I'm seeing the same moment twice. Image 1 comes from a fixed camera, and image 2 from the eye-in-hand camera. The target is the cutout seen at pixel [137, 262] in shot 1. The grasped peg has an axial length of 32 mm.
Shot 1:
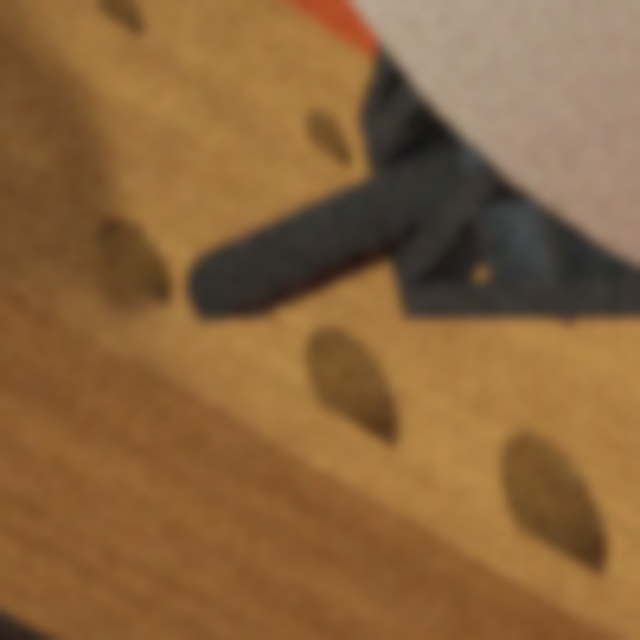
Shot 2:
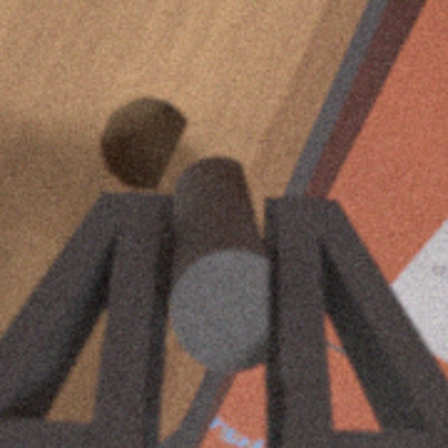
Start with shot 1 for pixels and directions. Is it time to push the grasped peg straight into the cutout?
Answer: No. Tilt the grasped peg's rear end 4° up in the image and 18° away from the camera, pivoting on its tip. Twist it 24° clockwise, as seen from its rear end. Move the grasped peg 5 mm up in the image and 8 mm away from the camera. Then slide it straight in.
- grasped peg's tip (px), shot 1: (223, 294)
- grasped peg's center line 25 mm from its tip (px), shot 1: (435, 199)
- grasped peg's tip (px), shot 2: (217, 200)
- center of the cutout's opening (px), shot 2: (146, 143)
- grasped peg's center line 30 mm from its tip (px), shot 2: (231, 300)
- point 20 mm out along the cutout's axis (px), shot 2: (97, 113)
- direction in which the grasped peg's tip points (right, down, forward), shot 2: [-0.03, -0.06, 1.00]
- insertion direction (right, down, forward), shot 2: [0.13, 0.21, 0.97]
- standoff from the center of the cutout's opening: 10 mm
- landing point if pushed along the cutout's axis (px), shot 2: (232, 208)
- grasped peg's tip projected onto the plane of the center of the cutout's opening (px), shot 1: (126, 351)
